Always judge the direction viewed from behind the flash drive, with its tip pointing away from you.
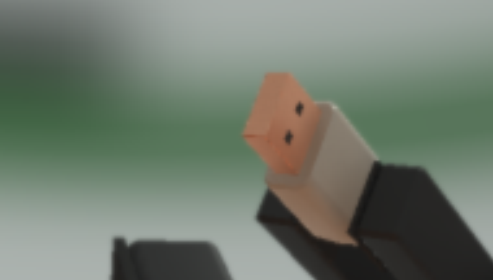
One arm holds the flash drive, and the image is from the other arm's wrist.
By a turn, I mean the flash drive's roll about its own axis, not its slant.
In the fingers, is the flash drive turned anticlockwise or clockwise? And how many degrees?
clockwise, 2 deg
